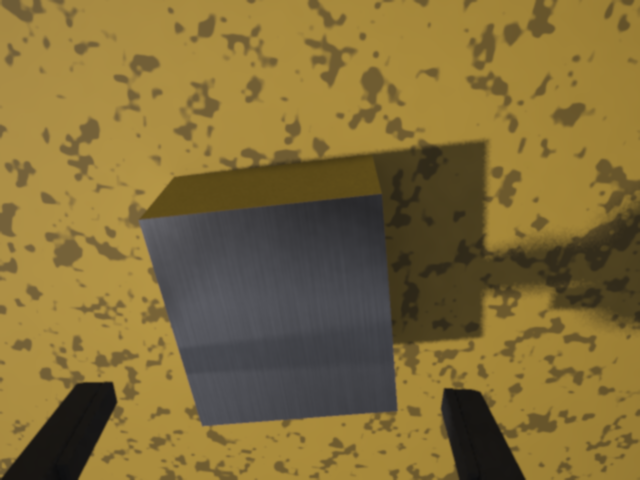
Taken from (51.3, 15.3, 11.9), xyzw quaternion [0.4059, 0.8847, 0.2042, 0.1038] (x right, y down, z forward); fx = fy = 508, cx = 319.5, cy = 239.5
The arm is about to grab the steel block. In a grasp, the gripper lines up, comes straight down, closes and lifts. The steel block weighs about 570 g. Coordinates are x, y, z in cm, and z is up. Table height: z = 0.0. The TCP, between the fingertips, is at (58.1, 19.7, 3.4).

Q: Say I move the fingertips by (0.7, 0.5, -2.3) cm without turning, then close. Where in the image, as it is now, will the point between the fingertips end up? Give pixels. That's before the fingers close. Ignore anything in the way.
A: (283, 357)

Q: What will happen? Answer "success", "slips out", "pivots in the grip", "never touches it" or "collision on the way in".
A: success
